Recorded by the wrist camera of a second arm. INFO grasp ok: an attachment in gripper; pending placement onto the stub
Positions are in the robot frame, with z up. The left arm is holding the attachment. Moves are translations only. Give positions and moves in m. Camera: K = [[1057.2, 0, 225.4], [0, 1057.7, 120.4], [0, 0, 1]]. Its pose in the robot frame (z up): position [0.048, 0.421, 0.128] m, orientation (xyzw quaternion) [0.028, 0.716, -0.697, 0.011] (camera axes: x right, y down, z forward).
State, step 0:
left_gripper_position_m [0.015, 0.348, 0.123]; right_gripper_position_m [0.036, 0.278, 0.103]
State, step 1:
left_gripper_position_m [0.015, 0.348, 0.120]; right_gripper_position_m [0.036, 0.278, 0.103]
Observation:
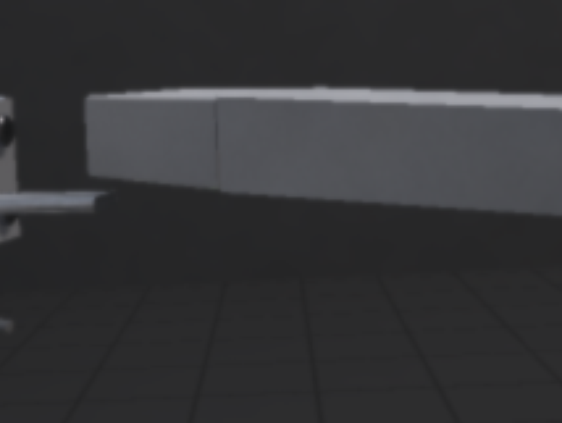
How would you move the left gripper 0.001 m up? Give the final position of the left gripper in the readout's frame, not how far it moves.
[0.015, 0.348, 0.121]
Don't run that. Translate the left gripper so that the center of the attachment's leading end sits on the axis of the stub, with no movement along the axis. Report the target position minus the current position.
[0.000, -0.001, -0.008]
